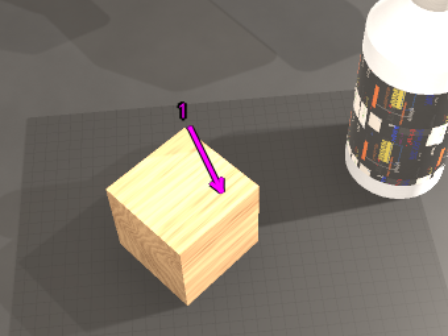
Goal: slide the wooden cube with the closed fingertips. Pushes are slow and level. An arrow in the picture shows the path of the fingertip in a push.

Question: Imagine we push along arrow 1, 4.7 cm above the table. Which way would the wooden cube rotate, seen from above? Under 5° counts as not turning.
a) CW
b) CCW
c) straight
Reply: a
